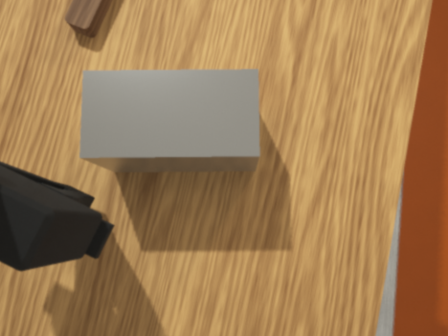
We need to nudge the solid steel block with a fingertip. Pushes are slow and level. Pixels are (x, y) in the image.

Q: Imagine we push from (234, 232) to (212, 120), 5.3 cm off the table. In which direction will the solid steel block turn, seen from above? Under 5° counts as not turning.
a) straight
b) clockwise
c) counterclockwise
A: c
